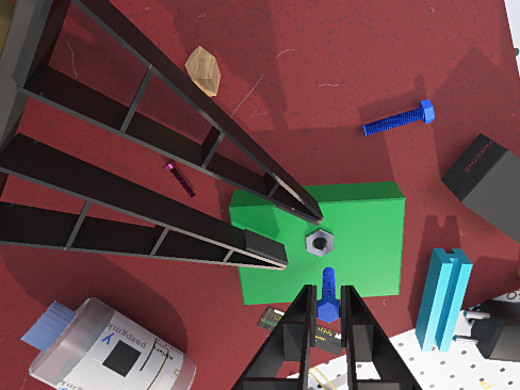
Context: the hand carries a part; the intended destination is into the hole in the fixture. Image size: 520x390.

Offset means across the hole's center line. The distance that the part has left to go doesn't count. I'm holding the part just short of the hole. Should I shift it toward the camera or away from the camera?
I should shift it toward the camera.
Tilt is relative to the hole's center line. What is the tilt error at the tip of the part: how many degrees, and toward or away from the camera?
5° away from the camera
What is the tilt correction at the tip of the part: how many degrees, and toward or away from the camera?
5° toward the camera
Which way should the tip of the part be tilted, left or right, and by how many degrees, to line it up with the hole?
Left, 4 degrees
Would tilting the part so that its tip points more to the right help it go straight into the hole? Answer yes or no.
no
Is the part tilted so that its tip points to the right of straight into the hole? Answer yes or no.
yes
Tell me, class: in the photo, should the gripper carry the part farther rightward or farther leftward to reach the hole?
It should carry it farther leftward.
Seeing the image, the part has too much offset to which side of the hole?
The right
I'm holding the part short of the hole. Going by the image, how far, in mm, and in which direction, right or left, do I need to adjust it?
2.6 mm, left
